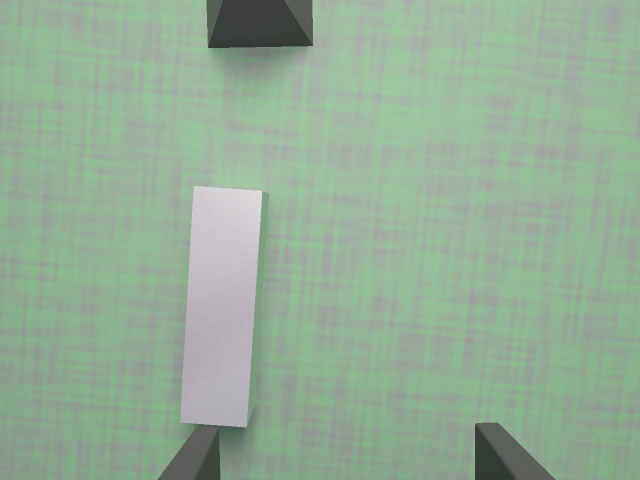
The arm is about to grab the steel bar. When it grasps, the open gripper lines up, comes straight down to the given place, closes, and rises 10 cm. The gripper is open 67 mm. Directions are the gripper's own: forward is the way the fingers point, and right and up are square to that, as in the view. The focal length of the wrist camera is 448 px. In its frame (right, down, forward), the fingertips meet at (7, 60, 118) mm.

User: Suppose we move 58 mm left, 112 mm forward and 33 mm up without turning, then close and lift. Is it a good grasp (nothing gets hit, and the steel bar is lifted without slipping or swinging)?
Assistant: No.

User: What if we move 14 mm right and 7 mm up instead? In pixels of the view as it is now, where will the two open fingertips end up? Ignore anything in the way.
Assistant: (272, 445) and (528, 440)

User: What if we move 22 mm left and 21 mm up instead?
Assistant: (133, 393) and (390, 388)
